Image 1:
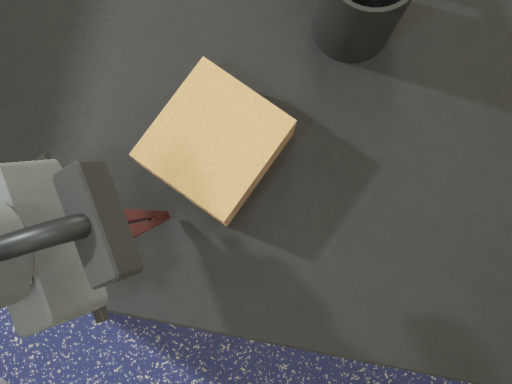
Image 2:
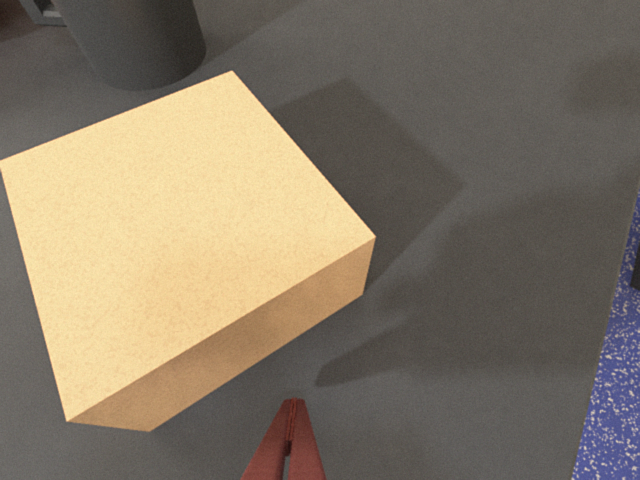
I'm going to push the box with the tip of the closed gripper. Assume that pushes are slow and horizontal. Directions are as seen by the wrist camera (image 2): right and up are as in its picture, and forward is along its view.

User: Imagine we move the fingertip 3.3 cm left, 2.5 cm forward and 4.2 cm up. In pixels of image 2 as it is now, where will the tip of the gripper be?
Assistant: [217, 271]

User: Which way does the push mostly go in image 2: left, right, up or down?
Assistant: up

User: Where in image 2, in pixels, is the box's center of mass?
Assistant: [194, 233]

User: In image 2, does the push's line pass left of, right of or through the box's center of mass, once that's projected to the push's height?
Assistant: Through it

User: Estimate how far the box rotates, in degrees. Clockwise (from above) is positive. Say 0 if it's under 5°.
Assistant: 0
